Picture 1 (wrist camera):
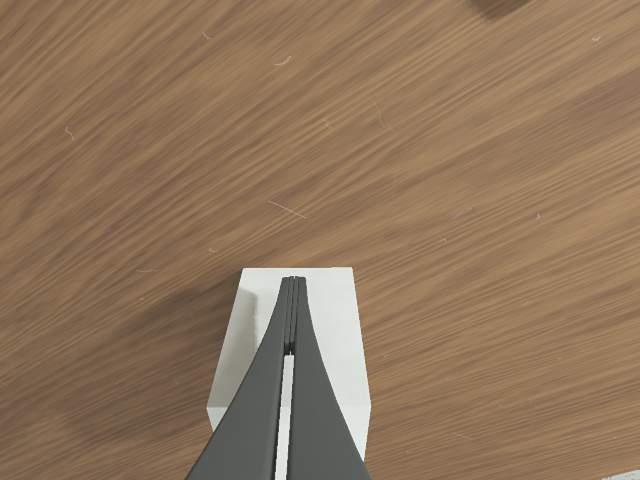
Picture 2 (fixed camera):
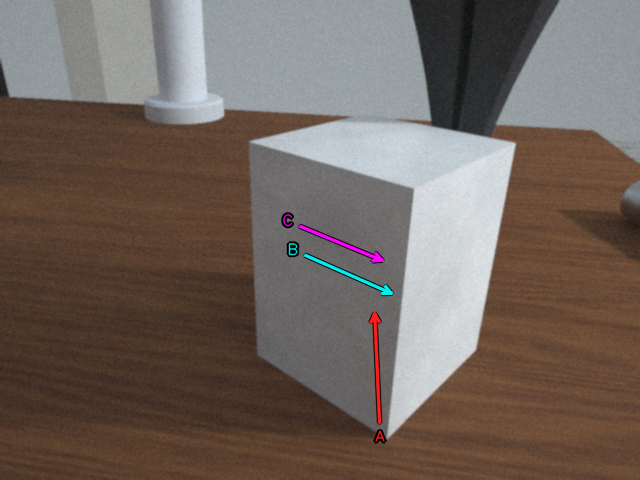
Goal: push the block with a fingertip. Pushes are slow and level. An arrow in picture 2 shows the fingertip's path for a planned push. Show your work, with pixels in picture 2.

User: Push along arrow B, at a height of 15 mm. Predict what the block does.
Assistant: Center of mass: (375, 257)
Path: (305, 255) to (391, 293)
Looking along the push, its line passes 24 mm left of the center of mass.
Pushing on the left turns it clockwise.
Answer: It slides, and turns clockwise by about 40° (seen from above).
